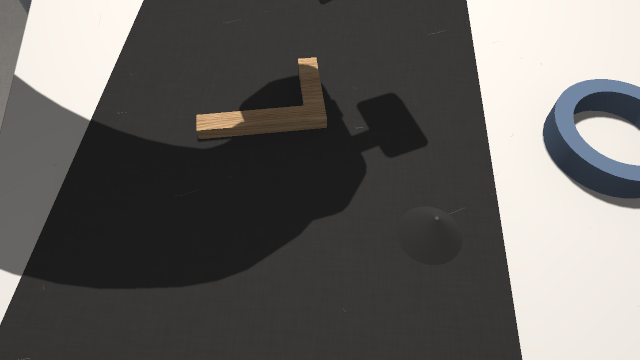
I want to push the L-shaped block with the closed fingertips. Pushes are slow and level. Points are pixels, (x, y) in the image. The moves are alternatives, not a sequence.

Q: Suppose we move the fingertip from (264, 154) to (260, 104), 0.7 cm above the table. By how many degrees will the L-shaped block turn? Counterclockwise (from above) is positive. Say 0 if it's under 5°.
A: -23

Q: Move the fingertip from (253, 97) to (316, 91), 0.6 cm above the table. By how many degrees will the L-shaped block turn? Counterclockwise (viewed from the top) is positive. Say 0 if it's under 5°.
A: -7

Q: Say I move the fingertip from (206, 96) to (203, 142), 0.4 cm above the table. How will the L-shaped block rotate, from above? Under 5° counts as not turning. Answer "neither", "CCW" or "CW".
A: CCW

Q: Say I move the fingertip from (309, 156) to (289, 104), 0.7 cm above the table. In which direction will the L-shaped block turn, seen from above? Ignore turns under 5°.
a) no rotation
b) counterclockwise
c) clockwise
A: b

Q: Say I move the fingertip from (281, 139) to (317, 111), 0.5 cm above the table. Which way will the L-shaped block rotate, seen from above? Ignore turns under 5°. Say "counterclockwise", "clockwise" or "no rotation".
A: counterclockwise

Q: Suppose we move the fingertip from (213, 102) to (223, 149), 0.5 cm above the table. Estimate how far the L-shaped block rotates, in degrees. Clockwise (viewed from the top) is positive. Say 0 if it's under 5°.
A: -32

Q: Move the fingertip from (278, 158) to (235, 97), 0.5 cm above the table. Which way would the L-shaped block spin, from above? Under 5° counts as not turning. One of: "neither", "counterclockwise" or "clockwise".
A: clockwise

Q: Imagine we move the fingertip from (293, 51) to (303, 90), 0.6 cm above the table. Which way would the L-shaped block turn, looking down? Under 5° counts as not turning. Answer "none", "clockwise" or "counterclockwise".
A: clockwise

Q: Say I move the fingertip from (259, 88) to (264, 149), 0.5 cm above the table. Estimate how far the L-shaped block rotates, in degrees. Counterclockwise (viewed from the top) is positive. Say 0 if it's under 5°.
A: 24
